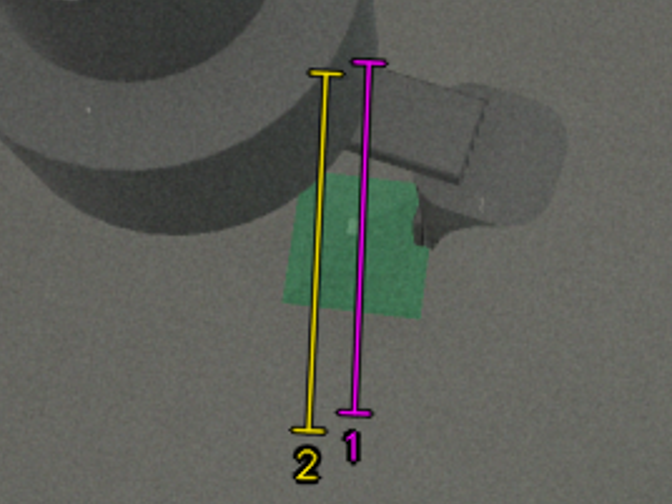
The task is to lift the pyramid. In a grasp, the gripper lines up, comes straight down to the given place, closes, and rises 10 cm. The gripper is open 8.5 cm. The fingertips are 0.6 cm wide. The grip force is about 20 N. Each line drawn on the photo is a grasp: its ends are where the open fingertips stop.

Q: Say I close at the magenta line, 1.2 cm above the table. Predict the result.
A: It slips out of the fingers as they lift.
